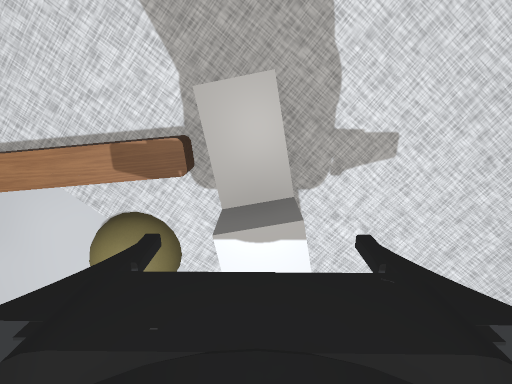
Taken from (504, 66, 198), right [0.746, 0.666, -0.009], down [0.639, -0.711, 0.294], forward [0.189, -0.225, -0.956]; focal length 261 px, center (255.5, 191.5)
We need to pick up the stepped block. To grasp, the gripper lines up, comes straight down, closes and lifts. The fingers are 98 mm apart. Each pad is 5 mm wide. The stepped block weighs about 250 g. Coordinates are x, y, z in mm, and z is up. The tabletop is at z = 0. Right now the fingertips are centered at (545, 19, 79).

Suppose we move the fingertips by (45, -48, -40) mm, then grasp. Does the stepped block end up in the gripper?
No.

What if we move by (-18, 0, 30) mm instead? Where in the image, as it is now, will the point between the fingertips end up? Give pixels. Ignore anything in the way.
(222, 248)

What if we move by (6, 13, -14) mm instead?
(281, 220)

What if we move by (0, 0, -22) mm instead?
(257, 222)
